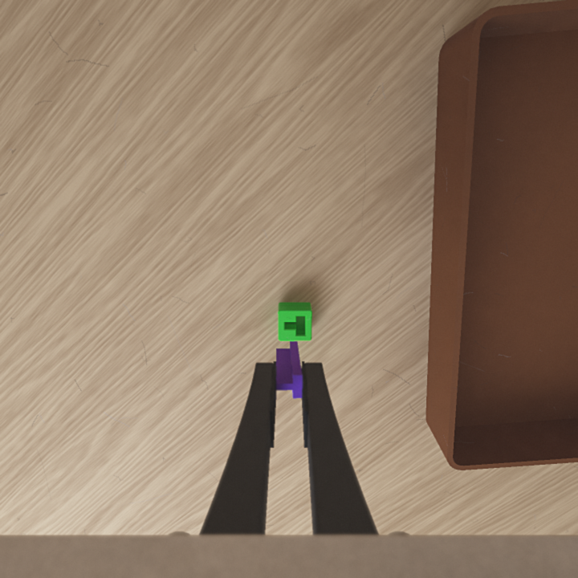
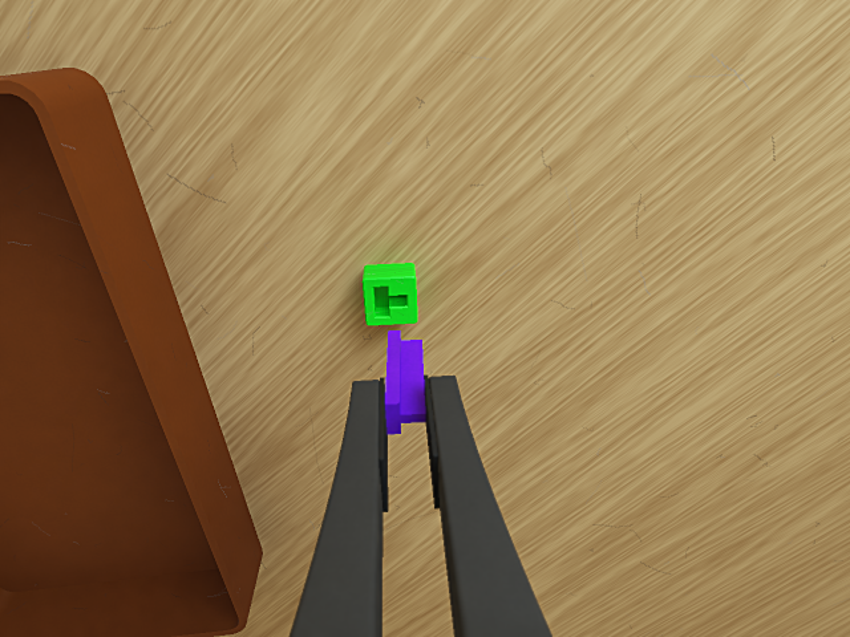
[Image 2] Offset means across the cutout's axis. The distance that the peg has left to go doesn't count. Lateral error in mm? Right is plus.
3.7 mm
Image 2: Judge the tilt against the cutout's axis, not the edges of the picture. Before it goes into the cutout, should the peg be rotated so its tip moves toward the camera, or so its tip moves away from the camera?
It should be rotated so its tip moves away from the camera.
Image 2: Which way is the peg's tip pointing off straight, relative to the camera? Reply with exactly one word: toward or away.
toward
